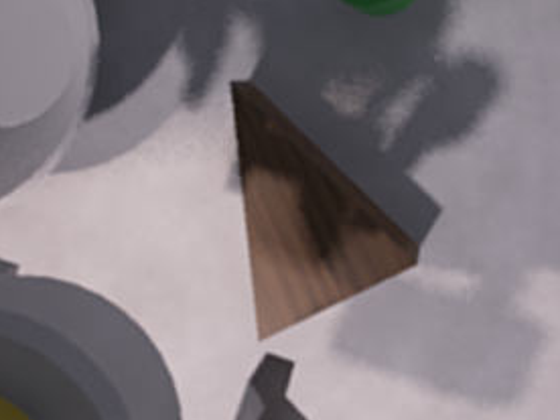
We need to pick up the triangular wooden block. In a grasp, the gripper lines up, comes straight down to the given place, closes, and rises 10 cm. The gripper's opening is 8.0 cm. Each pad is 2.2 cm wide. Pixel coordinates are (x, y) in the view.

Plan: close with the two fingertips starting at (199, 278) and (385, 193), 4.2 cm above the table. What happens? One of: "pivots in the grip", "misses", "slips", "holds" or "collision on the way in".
misses
